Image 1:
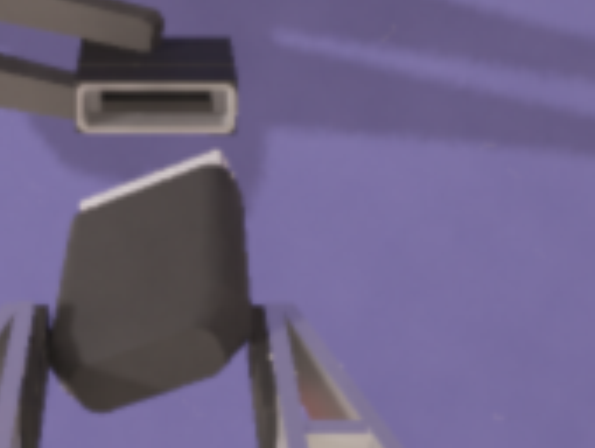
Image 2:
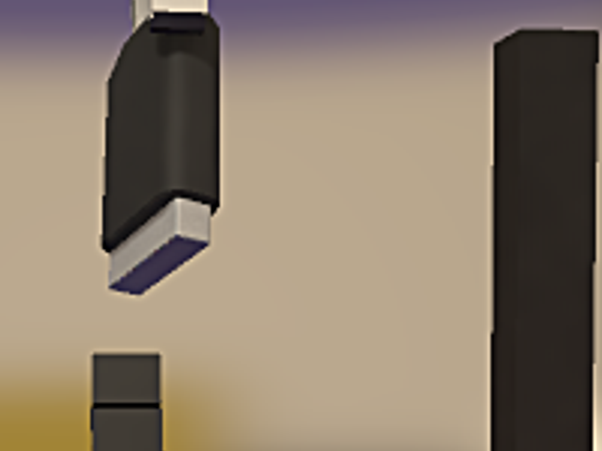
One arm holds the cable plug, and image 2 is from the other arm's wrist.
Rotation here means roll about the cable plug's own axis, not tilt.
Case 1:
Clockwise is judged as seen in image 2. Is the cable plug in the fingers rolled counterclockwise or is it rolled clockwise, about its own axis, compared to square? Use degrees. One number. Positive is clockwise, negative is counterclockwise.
24
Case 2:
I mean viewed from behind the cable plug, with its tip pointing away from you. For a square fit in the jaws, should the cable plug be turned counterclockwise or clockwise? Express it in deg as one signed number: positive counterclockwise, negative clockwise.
-24
